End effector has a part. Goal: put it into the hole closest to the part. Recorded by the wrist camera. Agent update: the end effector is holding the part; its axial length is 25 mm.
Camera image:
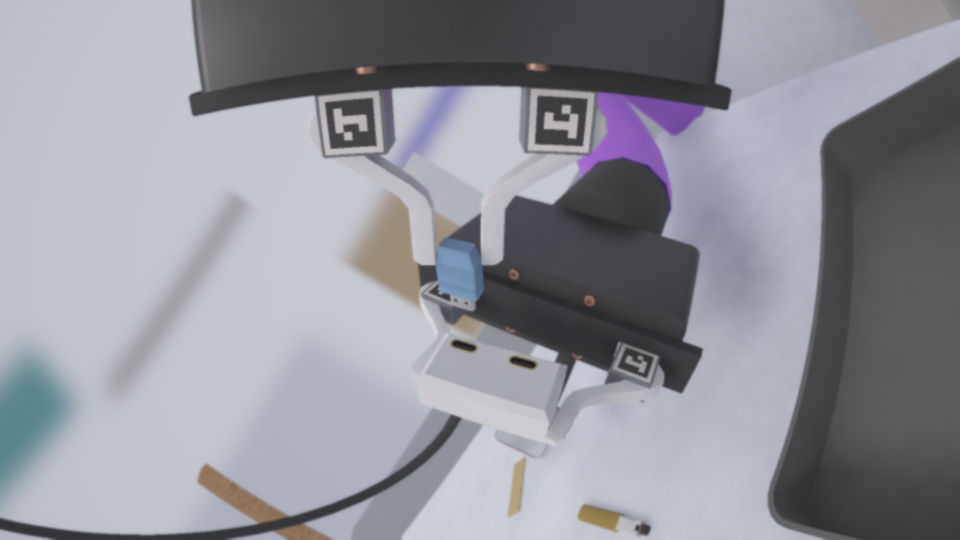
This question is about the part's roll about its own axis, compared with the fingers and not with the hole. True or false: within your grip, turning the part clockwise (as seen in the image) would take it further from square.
True
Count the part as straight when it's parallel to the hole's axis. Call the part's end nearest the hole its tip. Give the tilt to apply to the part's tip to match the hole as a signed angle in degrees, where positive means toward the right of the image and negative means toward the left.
-2°
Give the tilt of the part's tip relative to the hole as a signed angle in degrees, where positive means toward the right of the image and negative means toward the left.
+2°
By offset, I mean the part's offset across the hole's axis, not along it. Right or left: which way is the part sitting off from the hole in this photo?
right
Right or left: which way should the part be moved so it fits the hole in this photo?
left
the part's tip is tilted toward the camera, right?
no
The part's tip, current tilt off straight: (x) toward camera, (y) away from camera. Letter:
y
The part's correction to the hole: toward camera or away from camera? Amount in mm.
Toward camera, 1.4 mm.
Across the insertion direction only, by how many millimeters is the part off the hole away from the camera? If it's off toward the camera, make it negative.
+1.4 mm
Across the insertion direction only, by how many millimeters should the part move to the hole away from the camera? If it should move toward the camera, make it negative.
-1.4 mm
